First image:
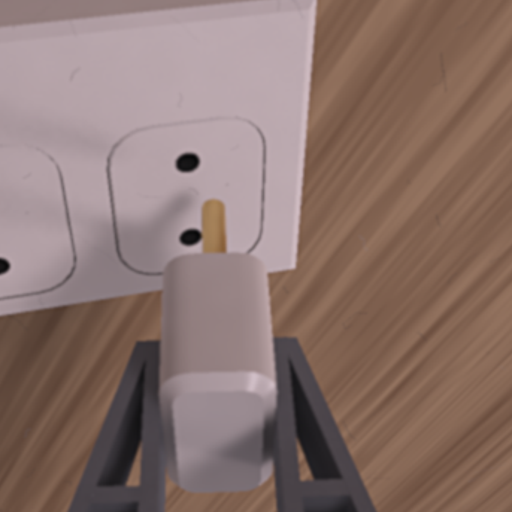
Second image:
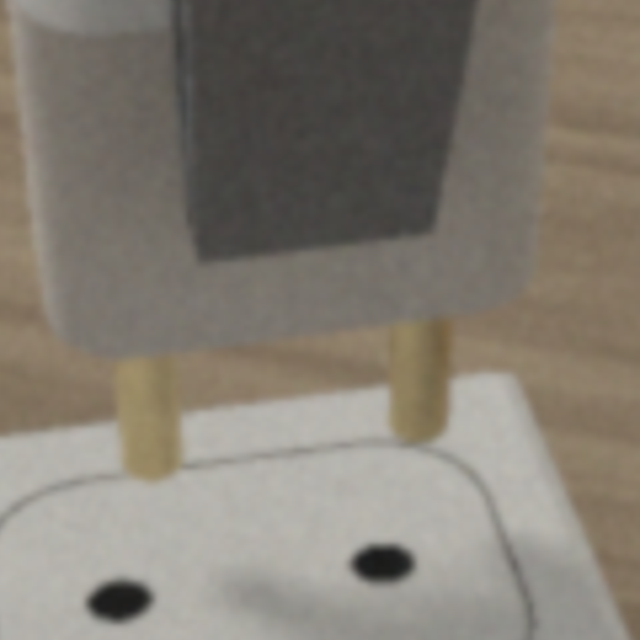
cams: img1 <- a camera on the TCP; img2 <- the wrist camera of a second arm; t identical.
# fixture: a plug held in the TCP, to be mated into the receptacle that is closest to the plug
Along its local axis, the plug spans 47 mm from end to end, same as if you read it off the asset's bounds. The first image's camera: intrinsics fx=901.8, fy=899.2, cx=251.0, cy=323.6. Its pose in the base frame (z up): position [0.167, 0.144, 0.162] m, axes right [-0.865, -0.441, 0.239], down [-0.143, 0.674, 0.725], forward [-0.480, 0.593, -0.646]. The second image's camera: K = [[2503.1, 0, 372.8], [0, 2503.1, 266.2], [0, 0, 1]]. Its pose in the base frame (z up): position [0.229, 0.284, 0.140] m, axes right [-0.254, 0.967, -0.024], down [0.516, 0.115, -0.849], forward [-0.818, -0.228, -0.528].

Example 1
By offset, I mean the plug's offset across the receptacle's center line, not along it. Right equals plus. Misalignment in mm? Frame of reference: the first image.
2.2 mm
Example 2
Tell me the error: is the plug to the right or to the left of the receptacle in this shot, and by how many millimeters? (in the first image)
To the right, 2.2 millimeters
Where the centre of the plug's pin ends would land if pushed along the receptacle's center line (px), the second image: [292, 550]
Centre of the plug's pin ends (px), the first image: [214, 243]
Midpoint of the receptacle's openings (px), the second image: [252, 582]
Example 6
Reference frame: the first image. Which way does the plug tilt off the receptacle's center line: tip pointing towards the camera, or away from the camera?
Away
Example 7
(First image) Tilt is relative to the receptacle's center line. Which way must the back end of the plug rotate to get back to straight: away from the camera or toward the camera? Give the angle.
Away from the camera, 2°
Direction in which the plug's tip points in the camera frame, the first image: [-0.04, -0.74, 0.67]
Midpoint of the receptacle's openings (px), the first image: [189, 201]
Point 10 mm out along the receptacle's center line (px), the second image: [245, 469]
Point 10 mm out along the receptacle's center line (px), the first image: [199, 235]
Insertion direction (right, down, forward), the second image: [0.02, 0.85, 0.53]
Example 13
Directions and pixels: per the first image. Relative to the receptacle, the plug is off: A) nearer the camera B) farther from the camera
B
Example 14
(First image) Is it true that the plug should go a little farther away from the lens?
No
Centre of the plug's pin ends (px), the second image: [286, 444]
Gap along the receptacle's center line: 9.4 mm
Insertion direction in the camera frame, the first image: [-0.24, -0.72, 0.65]
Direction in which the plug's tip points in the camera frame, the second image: [-0.01, 0.73, 0.68]
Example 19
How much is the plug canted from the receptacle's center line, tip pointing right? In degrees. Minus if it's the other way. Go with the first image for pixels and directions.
11
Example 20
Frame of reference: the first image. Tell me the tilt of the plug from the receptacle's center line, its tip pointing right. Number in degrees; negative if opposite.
11
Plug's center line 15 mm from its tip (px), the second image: [284, 290]
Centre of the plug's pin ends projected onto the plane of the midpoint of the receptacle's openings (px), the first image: [204, 212]
